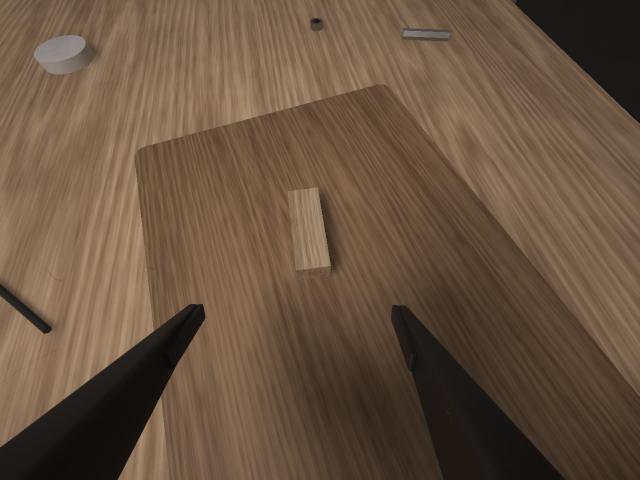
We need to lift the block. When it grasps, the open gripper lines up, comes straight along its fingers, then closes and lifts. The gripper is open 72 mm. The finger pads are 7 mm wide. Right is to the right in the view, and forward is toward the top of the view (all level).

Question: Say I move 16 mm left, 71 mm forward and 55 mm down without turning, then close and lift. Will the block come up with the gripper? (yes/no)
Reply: yes

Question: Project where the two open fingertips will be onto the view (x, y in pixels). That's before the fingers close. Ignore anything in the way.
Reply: [232, 225] and [338, 225]

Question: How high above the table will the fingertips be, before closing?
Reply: 6 mm

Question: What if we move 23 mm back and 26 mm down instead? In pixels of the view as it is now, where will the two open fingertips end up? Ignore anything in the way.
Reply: [217, 378] and [384, 380]

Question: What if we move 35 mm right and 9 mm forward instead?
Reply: [296, 286] and [477, 287]

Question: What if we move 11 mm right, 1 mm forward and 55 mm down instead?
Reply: [261, 331] and [389, 332]

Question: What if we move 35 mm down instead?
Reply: [231, 327] and [376, 328]
